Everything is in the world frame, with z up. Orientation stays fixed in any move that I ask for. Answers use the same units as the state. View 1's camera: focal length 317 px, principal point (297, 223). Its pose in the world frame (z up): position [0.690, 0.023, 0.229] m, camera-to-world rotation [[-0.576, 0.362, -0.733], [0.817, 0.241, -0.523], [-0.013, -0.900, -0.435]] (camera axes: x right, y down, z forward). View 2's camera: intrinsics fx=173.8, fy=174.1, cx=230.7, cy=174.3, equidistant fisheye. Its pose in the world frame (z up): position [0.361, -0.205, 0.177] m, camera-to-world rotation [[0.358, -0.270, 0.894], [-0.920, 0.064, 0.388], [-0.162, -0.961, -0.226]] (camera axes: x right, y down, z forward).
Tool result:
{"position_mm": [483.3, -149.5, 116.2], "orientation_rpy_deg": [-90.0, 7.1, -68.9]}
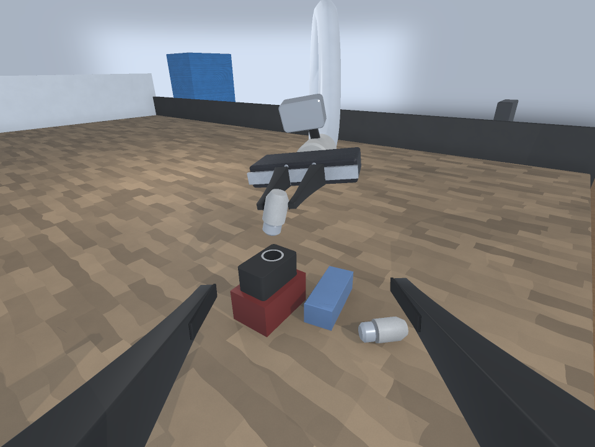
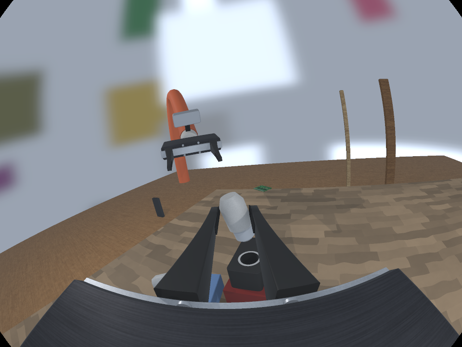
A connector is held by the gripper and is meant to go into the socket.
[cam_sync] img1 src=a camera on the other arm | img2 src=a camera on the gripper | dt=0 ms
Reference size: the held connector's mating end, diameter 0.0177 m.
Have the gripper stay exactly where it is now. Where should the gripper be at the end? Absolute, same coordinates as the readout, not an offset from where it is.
[483.3, -149.5, 116.2]
